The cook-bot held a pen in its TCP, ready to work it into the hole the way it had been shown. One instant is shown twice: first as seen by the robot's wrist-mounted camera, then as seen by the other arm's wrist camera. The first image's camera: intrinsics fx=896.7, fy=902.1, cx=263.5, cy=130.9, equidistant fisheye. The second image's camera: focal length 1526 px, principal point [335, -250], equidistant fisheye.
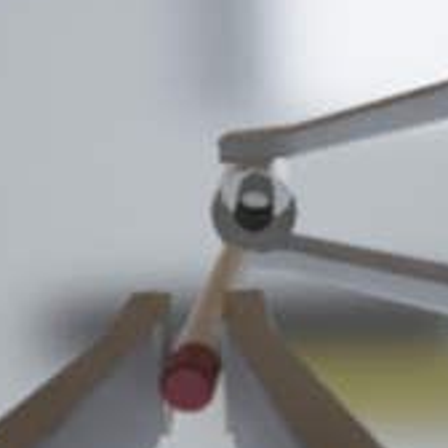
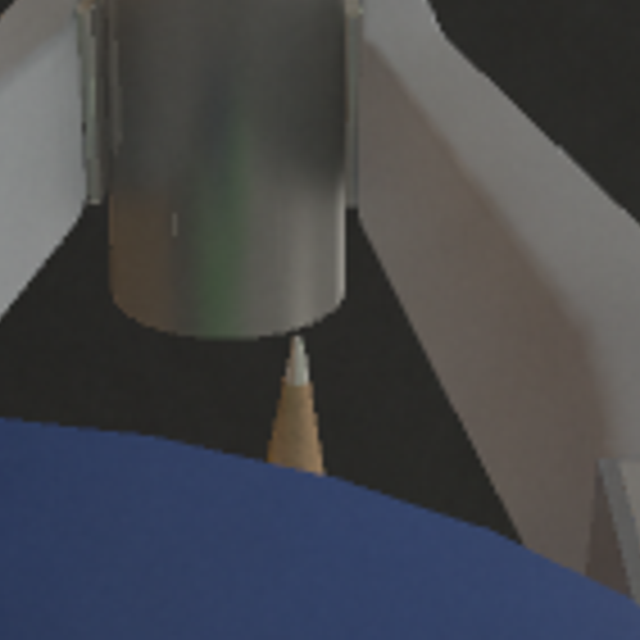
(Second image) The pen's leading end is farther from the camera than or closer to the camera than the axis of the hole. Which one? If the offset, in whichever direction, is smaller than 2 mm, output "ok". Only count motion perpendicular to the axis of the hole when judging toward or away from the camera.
Farther
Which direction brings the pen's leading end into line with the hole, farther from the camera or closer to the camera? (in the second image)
Closer
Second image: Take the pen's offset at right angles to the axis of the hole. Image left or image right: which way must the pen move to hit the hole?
Image left
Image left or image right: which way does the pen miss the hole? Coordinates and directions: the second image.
Image right
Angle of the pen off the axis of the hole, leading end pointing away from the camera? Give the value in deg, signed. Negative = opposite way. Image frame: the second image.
-2
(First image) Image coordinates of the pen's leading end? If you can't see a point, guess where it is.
[241, 244]
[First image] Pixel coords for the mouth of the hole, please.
[253, 213]
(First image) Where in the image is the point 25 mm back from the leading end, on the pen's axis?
[233, 265]
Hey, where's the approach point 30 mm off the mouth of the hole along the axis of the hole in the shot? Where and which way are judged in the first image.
[251, 237]
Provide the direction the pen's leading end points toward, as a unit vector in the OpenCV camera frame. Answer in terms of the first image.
[0.06, -0.09, 0.99]
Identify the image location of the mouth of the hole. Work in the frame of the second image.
[228, 288]
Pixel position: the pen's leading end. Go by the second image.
[297, 338]
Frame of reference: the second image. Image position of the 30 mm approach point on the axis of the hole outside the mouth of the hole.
[234, 513]
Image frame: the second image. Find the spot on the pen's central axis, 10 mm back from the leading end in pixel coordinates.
[295, 411]
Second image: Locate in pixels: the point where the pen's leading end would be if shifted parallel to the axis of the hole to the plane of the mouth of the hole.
[297, 275]
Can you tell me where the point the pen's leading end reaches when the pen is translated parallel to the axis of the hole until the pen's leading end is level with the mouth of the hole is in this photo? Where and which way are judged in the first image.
[242, 238]
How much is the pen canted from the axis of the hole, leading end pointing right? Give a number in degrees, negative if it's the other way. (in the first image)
2
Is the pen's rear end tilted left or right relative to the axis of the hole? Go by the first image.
Left
